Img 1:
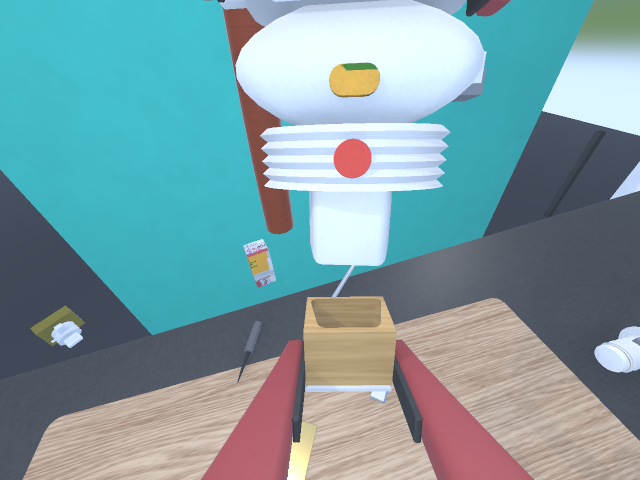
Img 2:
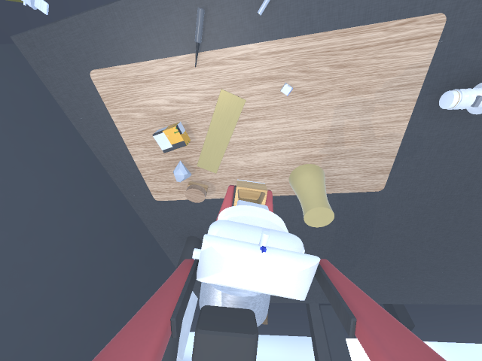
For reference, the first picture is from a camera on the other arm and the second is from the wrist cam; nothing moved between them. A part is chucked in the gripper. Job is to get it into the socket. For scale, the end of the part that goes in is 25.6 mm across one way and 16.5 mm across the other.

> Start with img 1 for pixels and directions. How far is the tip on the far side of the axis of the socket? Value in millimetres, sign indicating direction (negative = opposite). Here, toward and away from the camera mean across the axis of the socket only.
-2.5
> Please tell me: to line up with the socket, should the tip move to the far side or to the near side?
far side
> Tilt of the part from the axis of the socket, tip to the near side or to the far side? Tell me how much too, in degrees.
1 degree to the near side
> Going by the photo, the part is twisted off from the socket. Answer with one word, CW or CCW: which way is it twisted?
CW
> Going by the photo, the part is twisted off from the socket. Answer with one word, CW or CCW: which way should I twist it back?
CCW
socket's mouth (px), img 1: (347, 311)
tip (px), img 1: (348, 254)
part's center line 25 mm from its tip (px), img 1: (350, 171)
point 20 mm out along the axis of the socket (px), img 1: (348, 259)
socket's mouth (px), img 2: (250, 198)
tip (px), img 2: (250, 211)
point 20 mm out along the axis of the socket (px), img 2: (251, 207)
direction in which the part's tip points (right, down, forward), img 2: [0.01, -0.26, 0.97]
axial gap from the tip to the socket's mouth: 22.7 mm
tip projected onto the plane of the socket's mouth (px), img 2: (249, 201)
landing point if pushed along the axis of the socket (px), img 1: (347, 316)
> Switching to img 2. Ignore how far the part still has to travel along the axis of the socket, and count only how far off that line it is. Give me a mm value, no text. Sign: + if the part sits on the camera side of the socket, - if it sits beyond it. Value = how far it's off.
-2.4
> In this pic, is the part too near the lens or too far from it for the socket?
Too far
